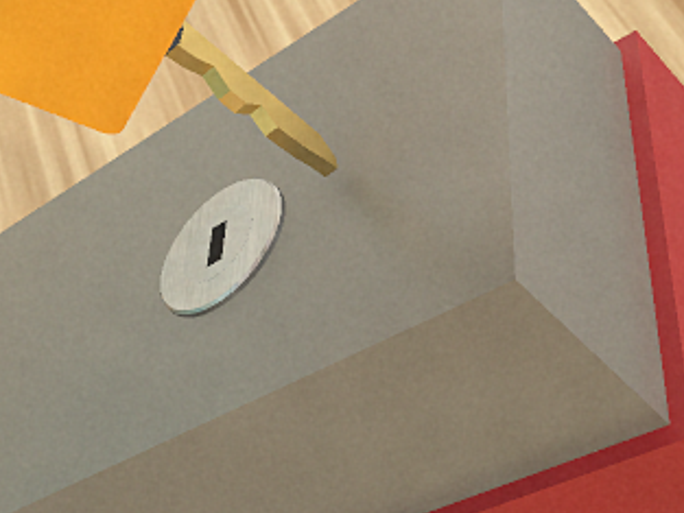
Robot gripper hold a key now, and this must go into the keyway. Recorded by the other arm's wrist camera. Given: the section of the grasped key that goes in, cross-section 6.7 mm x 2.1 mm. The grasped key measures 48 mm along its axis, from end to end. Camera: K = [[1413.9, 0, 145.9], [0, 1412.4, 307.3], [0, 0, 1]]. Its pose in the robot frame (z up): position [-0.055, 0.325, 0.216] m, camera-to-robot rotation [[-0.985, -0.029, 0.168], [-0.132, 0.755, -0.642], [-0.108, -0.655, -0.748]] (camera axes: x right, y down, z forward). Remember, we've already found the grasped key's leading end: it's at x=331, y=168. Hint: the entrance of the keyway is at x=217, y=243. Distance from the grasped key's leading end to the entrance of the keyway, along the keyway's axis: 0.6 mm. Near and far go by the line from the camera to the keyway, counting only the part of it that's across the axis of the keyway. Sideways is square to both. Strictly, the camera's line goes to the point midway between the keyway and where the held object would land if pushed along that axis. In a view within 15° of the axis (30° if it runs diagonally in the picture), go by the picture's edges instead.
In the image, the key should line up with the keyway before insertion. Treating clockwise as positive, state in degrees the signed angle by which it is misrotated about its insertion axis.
-8°

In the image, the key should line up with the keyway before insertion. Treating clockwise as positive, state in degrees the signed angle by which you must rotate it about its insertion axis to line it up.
+8°

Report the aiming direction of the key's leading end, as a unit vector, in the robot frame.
[-0.65, -0.01, -0.76]

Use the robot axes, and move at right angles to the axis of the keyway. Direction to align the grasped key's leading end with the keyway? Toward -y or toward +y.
+y

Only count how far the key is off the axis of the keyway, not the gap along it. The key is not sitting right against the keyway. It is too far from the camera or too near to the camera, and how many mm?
Too near to the camera, by 10.7 mm.

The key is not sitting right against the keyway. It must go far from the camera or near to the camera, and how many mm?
Far from the camera, by 10.7 mm.

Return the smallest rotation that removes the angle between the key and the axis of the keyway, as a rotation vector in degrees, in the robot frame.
[0, -2, 0]
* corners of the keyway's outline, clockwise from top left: x=212, y=228, x=227, y=220, x=221, y=259, x=206, y=267
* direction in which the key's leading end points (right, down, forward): [0.73, 0.51, 0.46]
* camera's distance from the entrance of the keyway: 19.4 cm
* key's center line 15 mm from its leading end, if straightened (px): x=253, y=98
